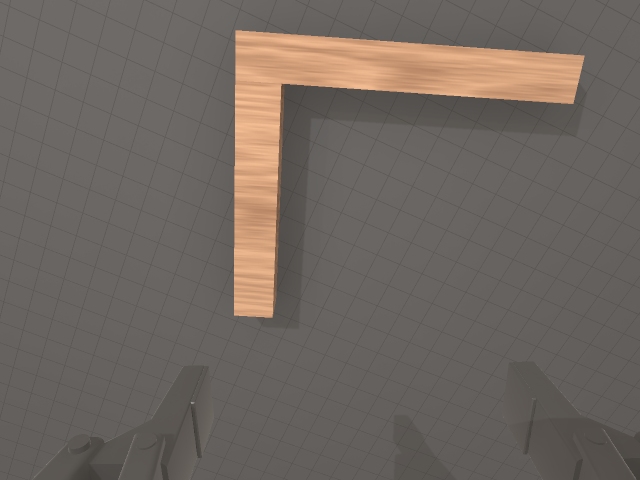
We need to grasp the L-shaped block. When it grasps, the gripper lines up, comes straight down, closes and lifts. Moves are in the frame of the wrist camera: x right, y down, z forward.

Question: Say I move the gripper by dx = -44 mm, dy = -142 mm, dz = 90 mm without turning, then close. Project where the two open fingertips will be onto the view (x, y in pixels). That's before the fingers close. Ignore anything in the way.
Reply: (164, 40) and (343, 38)

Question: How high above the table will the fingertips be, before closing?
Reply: 6 mm

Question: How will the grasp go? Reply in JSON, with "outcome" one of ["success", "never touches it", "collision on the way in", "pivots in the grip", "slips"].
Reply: {"outcome": "collision on the way in"}

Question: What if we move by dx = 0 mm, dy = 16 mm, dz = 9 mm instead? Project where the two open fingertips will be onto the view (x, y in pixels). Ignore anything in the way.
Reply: (218, 432) and (493, 428)

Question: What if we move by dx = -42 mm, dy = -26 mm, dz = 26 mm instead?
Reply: (109, 293) and (356, 290)
